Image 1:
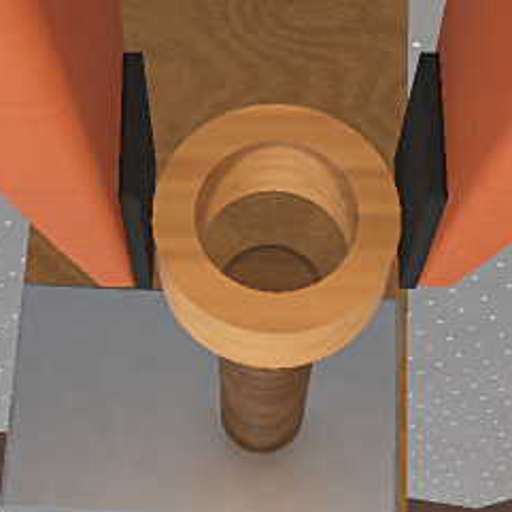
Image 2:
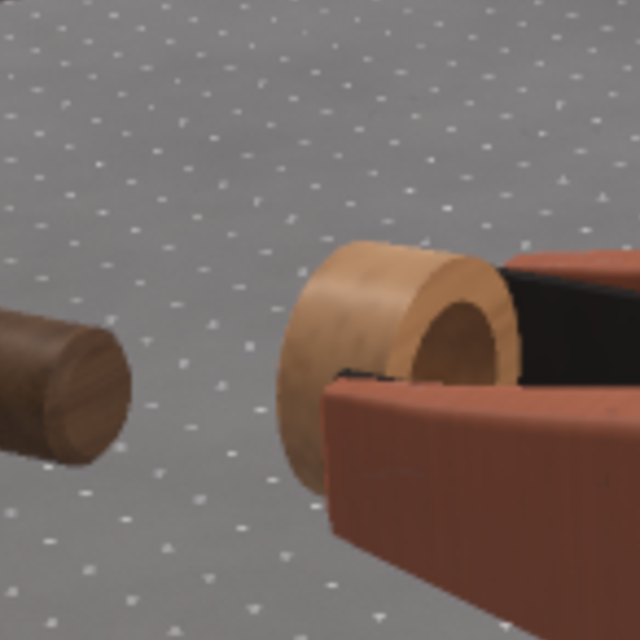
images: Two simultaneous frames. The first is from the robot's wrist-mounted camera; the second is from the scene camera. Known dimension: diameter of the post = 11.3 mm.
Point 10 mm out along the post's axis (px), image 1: [273, 251]
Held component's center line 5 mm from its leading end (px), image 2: [402, 379]
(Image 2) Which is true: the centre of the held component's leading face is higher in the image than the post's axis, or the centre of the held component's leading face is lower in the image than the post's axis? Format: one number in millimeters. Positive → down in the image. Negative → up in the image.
-6.1
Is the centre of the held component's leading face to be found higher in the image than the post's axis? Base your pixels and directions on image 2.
Yes
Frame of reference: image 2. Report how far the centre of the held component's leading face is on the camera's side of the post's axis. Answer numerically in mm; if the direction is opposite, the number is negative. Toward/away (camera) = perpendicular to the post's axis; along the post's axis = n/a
2.8
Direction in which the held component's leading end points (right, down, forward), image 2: [-0.82, -0.17, 0.55]
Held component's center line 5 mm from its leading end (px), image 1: [274, 236]
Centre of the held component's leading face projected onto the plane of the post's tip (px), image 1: [266, 350]
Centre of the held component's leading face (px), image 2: [346, 369]
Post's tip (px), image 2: [98, 399]
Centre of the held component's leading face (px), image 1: [273, 259]
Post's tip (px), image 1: [270, 289]
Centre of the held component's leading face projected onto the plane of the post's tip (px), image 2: [93, 320]
